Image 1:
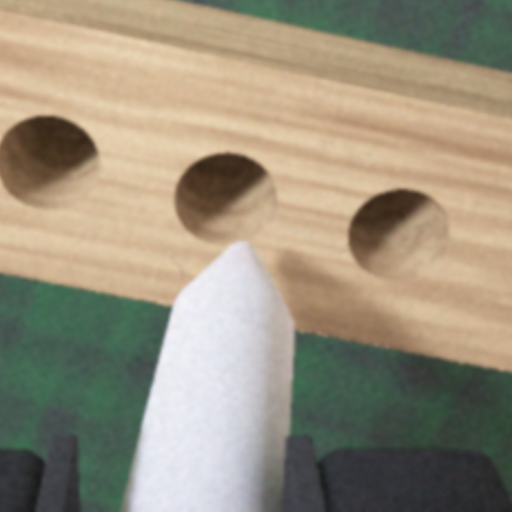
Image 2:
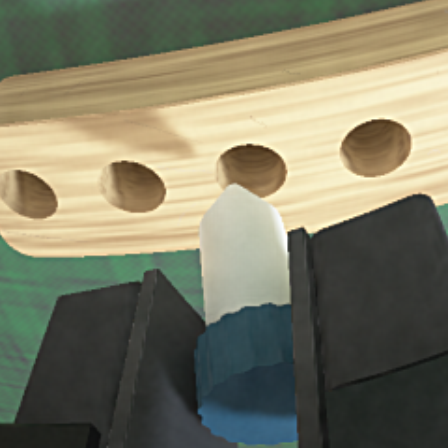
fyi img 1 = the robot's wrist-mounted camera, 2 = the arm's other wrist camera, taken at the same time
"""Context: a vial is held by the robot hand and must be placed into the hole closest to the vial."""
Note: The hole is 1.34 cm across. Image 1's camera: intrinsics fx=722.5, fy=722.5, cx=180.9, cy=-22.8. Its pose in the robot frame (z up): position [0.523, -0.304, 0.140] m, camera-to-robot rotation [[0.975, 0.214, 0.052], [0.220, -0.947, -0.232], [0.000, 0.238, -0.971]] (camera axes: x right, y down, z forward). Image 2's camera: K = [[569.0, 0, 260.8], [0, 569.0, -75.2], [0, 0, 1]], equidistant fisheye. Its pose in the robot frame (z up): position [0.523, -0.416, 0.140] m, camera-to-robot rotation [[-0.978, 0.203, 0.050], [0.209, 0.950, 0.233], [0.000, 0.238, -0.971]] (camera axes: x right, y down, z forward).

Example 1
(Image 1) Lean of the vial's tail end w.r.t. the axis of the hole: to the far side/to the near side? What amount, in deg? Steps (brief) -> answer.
If it were straight, the vial would be seen about 35° from end-on
It's seen about 39° from end-on
Its tail end leans 39 - 35 = 4° to the far side, so its tip points to the near side
=> far side, 4°
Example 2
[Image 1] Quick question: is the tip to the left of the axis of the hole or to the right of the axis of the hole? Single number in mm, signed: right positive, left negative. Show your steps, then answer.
Tip at (243,252), hole at (225,199)
Gap along the axis ≈ 7.5 mm
Pushed straight in, it lands at (238,217)
Its miss has a component of 10.9 px right
Scale that way ≈ 7.71 px/mm
Offset = 10.9 / 7.71 = 1.4 mm
=> +1.4
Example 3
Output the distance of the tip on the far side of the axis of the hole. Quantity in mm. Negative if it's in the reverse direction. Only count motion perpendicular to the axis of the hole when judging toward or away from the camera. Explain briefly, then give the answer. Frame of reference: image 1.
Image 1: tip at (243,252), hole at (225,199)
Image 2: tip at (234,191), hole at (250,172)
Let g be the gap along the axis, d the offset away from image 1's camera, and s the offset to the right in image 1
s ≈ 1.4 mm
In image 1 it looks 6.2 mm out along the axis: 0.52 g + 0.86 d - 0.01 s = 6.2
In image 2 it looks 3.5 mm out along the axis: 0.63 g - 0.65 d + 0.43 s = 3.5
Solving: g = 7.4 mm, d = 2.7 mm
=> +2.7
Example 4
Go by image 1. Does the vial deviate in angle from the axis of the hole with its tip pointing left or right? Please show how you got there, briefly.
Tip at (243,252)
30 mm back along its center line: (206,497)
If it were straight, that would be at (275,480)
The difference has a component of 71.2 px left
At about 12.4 px/mm, that's 71.2 / 12.4 = 5.7 mm
Its tail end leans asin(5.7 / 30) = 11° that way, so its tip points right
=> right
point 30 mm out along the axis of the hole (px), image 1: (245,380)
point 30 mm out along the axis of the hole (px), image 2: (247,297)
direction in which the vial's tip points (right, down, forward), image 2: [-0.13, -0.09, 0.99]
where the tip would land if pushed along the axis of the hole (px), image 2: (235,165)
